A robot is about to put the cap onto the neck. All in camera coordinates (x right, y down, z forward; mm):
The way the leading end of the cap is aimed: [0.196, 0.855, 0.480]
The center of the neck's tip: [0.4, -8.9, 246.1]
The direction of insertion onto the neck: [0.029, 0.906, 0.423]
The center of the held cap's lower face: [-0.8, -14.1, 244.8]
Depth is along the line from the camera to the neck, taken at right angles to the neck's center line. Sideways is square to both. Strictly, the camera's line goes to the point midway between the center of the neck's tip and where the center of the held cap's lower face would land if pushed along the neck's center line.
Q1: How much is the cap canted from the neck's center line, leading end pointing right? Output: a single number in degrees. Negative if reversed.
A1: +9.7
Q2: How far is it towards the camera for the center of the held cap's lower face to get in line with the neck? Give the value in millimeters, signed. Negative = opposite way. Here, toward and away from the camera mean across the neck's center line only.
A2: +1.1
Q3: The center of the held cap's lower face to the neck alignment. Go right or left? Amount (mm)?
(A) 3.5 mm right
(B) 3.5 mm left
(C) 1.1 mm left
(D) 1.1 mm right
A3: D
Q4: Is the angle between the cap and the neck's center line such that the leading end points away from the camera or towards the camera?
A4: Away
